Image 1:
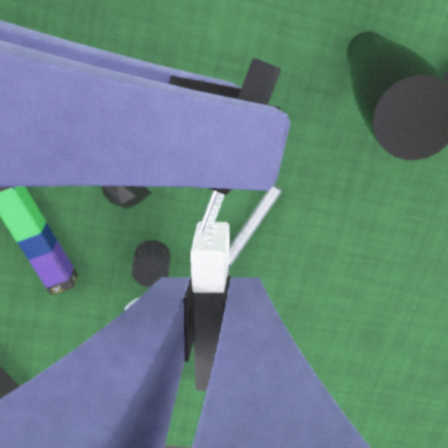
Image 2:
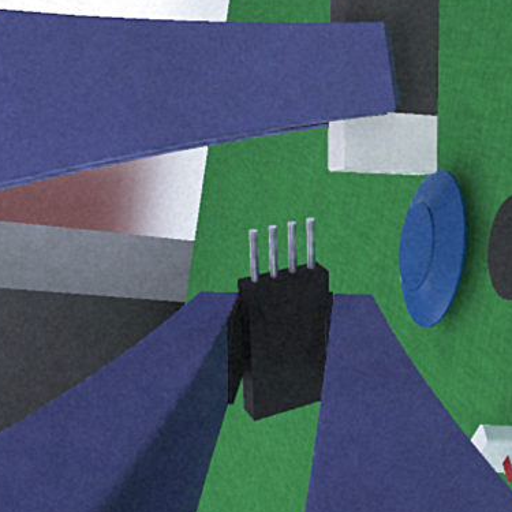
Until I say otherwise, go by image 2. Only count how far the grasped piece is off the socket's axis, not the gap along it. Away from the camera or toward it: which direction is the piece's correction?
Away from the camera.

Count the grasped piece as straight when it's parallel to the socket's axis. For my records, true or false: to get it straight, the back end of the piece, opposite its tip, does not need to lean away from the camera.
True

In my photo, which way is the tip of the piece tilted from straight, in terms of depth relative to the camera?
Toward the camera

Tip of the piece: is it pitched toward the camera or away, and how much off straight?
Toward, 22.3°

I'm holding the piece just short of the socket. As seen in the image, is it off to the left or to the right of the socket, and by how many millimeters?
To the left, 17 mm
